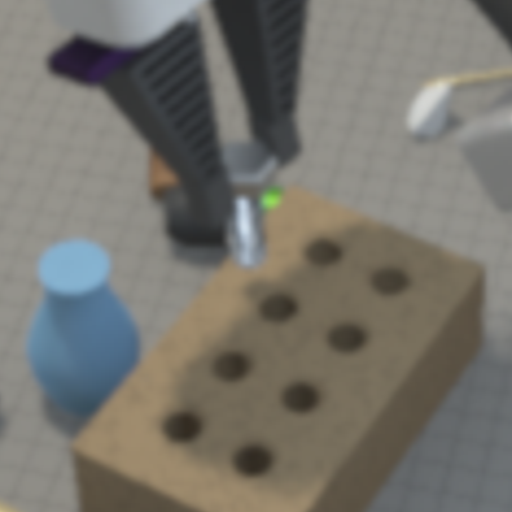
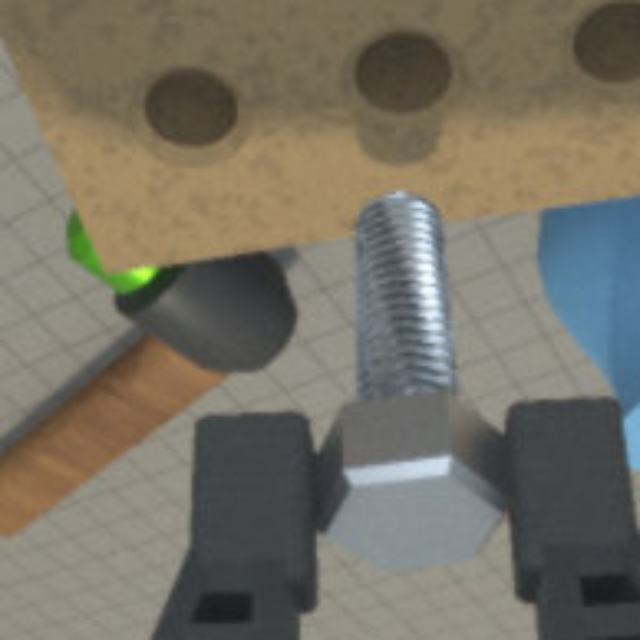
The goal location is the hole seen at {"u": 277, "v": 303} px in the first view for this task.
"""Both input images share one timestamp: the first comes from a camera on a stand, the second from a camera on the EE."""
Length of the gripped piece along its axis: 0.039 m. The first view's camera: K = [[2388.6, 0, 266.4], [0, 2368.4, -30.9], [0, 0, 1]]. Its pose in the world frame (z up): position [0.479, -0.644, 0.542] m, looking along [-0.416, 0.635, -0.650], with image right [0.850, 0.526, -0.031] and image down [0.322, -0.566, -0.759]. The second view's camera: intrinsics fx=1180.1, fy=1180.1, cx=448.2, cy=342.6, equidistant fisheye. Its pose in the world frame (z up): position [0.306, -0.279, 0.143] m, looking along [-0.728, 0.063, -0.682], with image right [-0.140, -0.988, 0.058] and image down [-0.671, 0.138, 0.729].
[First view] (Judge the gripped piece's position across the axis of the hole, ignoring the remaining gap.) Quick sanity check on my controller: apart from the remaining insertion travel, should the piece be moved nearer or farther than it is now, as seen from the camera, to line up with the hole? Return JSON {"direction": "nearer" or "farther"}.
{"direction": "nearer"}
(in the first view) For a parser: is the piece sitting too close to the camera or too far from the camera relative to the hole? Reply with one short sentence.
It is too far from the camera.
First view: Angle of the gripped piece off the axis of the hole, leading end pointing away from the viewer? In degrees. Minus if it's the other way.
0
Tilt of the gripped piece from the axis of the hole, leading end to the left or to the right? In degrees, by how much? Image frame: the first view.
0°
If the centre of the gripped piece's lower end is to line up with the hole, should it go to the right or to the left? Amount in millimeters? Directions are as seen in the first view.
7.4 mm right
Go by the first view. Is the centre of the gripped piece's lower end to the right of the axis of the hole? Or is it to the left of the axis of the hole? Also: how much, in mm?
7.4 mm left
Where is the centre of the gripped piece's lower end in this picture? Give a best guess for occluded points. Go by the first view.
(249, 256)
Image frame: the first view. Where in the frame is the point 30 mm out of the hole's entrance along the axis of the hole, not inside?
(274, 230)
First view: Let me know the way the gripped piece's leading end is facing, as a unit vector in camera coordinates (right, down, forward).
[0.03, 0.76, 0.65]
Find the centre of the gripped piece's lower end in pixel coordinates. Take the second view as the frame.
(399, 224)
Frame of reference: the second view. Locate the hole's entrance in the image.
(403, 82)
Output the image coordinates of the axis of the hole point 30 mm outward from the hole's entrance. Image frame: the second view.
(413, 268)
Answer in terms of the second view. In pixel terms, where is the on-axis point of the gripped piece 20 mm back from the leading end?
(405, 360)
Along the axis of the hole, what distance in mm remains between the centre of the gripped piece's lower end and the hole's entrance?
11.3 mm
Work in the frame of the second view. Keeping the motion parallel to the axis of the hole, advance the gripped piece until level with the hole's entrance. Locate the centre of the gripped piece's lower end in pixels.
(396, 160)
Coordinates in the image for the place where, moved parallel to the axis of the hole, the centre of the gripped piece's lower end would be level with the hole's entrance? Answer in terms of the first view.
(250, 283)
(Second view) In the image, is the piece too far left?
Yes
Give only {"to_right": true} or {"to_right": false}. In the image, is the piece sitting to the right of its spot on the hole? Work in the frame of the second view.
{"to_right": false}
